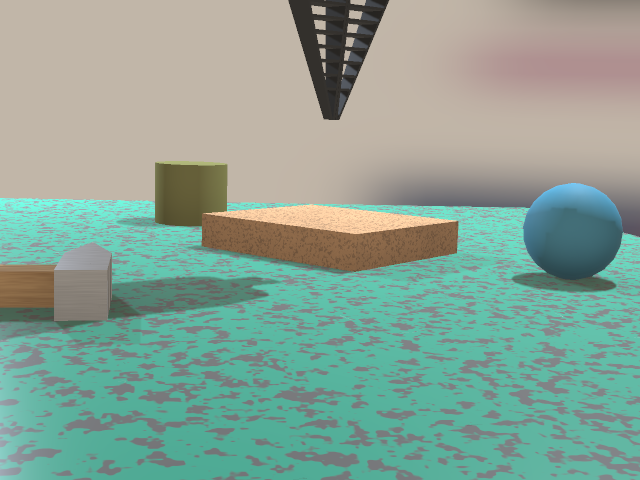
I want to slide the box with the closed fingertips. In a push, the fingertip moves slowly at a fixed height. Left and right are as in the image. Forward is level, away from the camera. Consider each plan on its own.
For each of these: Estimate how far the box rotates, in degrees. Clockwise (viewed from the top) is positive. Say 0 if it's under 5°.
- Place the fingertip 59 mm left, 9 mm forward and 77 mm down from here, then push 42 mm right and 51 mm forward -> 0
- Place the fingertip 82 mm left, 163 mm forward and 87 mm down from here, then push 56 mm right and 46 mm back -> 0
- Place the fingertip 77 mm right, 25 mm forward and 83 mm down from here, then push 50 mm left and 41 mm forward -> 0
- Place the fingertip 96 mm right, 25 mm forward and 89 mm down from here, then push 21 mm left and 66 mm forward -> -15
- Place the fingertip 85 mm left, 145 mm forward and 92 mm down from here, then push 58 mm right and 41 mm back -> 0
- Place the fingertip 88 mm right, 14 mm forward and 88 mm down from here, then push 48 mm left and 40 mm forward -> 0
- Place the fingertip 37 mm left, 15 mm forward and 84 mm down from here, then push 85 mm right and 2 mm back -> -23
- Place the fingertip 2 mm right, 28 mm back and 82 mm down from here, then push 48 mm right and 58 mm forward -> -24
